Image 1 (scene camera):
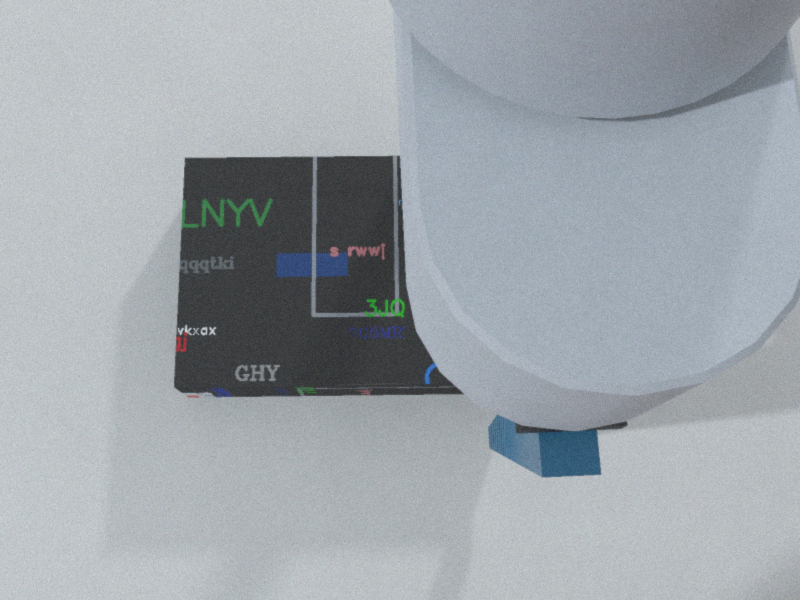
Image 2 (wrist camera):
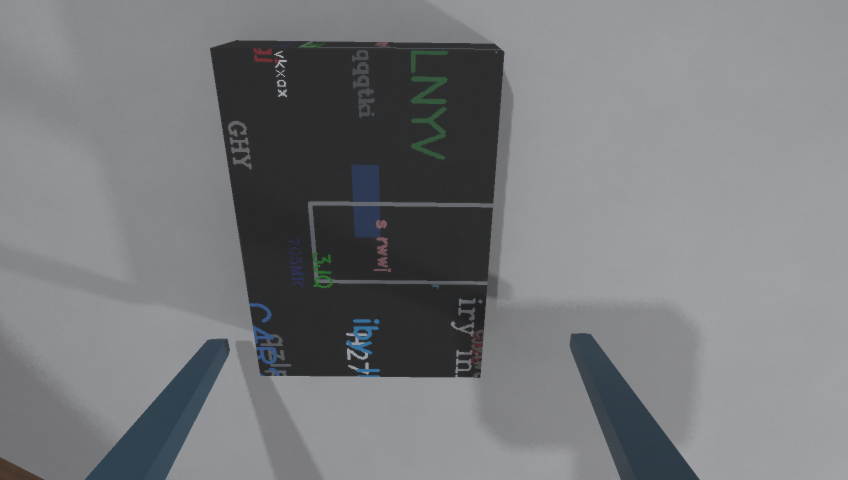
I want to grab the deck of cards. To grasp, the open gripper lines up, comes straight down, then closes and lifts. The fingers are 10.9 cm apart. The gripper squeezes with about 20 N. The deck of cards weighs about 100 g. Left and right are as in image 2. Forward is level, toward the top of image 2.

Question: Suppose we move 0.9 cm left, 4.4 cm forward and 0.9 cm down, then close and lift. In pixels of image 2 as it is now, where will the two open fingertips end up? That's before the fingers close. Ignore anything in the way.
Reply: (183, 207) and (549, 200)

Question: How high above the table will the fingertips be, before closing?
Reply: 0.3 cm

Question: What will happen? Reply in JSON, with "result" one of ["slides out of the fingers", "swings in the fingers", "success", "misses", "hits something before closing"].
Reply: {"result": "success"}

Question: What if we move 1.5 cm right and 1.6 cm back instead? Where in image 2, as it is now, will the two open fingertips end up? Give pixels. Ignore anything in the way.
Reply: (282, 383) and (610, 378)

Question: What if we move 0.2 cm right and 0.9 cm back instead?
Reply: (238, 367) and (571, 362)

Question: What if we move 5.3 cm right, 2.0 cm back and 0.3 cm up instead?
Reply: (396, 399) and (727, 394)
